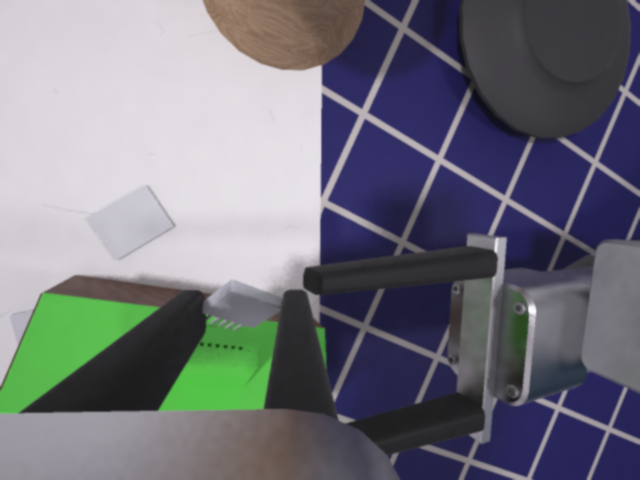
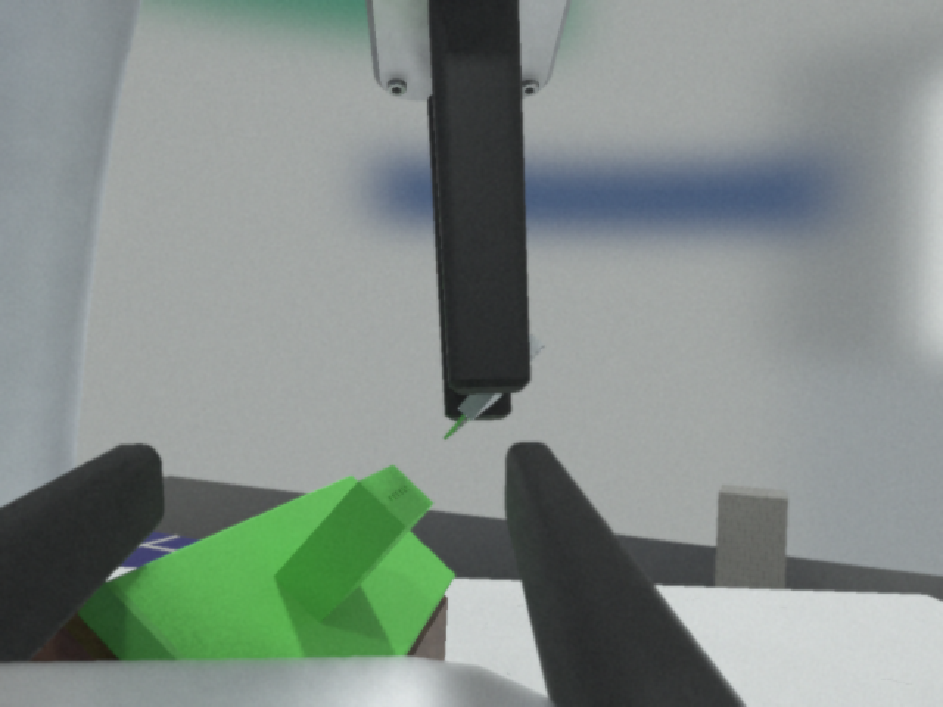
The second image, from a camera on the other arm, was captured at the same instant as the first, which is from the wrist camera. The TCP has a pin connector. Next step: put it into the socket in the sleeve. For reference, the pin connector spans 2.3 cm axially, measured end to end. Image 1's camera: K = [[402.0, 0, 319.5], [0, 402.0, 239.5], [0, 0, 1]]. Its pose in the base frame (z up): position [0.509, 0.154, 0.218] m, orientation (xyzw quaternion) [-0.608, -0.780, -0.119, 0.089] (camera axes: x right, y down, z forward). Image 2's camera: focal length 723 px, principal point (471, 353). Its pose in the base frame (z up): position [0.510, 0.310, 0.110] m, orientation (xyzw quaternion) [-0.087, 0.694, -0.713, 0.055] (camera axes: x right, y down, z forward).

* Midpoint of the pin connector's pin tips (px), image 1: (215, 324)
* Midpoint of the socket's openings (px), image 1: (221, 346)
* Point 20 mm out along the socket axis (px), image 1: (232, 321)
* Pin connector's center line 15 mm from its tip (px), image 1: (242, 305)
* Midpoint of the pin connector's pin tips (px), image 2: (457, 427)
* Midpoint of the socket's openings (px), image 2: (399, 492)
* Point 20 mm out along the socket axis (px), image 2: (465, 418)
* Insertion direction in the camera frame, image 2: [-0.66, 0.75, 0.08]
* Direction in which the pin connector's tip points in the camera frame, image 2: [-0.58, 0.70, 0.42]
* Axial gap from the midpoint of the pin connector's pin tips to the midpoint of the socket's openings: 16.8 mm
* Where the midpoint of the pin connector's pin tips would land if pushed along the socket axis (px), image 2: (403, 488)
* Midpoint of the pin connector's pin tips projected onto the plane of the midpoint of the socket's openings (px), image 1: (207, 345)
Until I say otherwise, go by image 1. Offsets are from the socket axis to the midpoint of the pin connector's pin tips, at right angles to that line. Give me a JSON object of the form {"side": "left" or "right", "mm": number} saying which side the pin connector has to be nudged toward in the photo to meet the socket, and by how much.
{"side": "right", "mm": 4.3}
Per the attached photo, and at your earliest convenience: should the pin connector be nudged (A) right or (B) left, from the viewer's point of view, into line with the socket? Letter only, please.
A
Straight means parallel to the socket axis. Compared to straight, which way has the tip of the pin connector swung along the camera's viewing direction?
Toward the camera
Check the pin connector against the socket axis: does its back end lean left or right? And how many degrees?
20° right
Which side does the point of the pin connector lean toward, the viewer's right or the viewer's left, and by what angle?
The viewer's left, 20°
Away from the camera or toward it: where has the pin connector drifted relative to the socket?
Toward it
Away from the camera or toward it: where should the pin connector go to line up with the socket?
Away from it
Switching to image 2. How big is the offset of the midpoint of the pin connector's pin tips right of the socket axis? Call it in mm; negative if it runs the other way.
0.0
